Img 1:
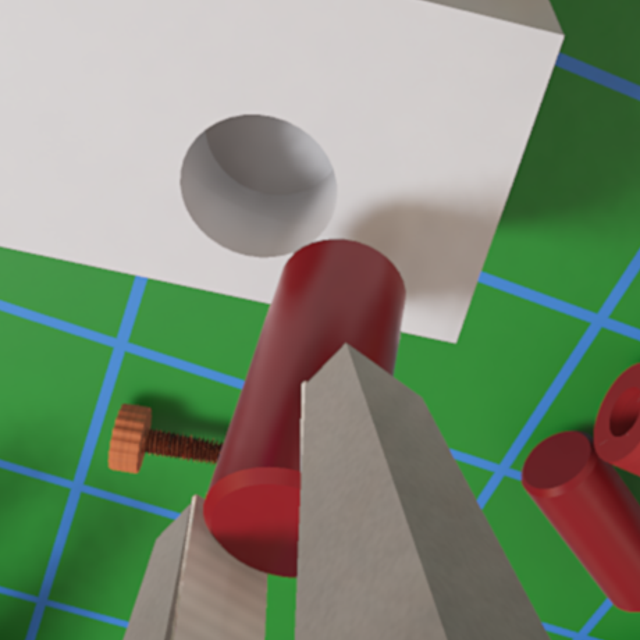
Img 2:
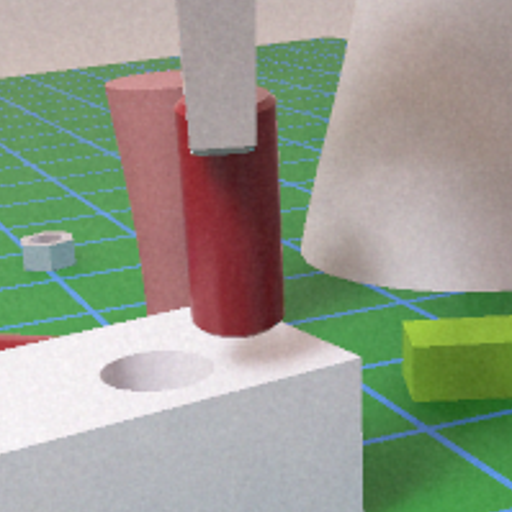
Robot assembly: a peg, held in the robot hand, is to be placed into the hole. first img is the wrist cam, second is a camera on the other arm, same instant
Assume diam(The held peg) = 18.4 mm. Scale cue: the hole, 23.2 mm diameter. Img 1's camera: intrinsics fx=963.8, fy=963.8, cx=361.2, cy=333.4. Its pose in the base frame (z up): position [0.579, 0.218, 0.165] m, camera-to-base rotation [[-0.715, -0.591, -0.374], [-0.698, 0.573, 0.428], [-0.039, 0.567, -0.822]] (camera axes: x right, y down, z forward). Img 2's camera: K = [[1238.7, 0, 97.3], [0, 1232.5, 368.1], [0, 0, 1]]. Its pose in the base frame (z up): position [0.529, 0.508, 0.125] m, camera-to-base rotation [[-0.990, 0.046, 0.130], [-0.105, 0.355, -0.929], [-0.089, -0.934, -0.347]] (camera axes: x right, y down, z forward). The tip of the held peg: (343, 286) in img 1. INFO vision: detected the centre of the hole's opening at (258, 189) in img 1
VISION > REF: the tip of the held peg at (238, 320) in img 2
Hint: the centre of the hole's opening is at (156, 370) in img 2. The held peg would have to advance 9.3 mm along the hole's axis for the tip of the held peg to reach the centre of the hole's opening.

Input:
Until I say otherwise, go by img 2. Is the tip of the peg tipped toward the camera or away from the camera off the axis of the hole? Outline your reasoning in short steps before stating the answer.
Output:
If it were straight, the peg would be seen about 71° from end-on
It's seen about 64° from end-on
Its back end leans 71 - 64 = 7° toward the camera, so its tip points away from the camera
So: away
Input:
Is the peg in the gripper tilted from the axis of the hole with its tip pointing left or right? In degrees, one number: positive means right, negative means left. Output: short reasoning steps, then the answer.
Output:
Tip at (238, 320)
30 mm back along its center line: (229, 175)
If it were straight, that would be at (230, 169)
The difference has a component of 2.0 px left
At about 5.4 px/mm, that's 2.0 / 5.4 = 0.4 mm
Its back end leans asin(0.4 / 30) = 1° that way, so its tip points right
So: +1
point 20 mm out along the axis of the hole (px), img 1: (238, 258)
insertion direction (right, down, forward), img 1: [0.04, -0.57, 0.82]
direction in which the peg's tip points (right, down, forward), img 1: [0.13, -0.63, 0.76]
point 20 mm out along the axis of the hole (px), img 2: (149, 274)
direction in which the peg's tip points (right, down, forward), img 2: [0.11, 0.88, 0.47]
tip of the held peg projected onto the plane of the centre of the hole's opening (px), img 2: (240, 364)
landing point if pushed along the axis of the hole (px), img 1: (347, 254)
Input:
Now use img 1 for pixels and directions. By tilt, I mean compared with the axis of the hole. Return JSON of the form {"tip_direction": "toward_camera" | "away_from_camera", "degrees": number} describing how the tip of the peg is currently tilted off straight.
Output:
{"tip_direction": "toward_camera", "degrees": 6}
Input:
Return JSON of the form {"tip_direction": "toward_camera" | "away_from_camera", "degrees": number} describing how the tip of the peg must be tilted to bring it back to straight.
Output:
{"tip_direction": "away_from_camera", "degrees": 6}
